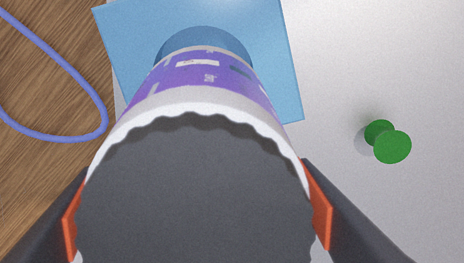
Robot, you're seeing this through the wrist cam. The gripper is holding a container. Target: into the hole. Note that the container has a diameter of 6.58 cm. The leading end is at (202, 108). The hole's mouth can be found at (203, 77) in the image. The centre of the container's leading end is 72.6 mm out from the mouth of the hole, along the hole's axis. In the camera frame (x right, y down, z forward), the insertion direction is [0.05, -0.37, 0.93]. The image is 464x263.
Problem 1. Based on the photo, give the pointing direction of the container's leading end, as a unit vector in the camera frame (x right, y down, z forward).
[0.01, -0.35, 0.94]
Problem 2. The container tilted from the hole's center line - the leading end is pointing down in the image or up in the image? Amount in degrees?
1.3° down
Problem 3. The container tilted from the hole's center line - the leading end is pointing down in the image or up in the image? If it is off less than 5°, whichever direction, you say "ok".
ok
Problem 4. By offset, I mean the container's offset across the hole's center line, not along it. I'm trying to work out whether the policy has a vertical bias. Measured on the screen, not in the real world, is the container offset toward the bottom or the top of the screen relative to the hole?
Top
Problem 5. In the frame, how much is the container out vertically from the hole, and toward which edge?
2.2 mm, toward the top edge
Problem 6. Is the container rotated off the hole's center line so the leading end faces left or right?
Left
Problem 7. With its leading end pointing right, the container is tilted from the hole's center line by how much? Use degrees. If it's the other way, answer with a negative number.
-1.9
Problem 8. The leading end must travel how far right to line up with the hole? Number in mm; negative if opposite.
-3.6
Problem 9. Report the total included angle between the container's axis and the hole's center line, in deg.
2.3
